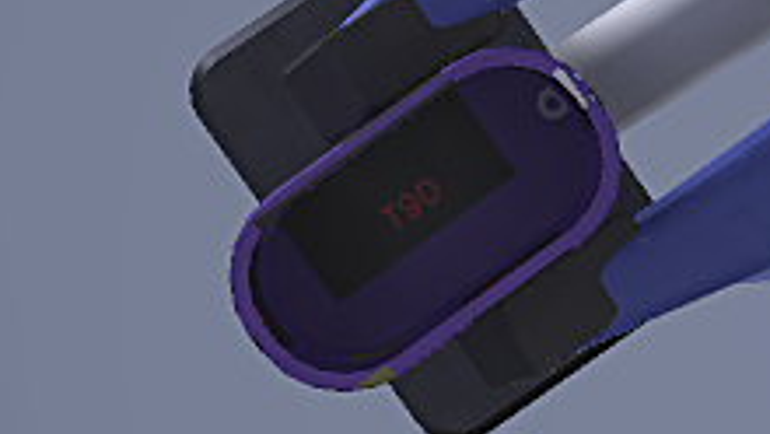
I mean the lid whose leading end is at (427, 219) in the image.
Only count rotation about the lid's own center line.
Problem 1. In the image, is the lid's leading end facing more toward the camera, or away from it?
toward

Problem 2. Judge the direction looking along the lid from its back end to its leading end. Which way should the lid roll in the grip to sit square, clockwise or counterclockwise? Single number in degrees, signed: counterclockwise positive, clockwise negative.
3
